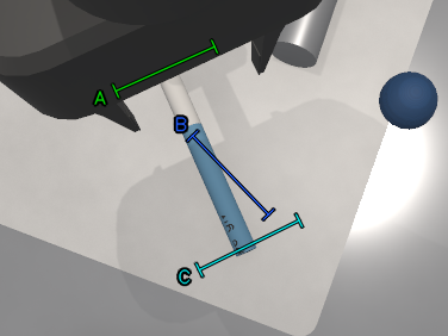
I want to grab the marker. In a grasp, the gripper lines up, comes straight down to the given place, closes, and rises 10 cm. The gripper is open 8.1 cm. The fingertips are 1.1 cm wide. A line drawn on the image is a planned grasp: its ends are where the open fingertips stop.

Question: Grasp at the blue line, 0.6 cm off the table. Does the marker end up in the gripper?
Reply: No.
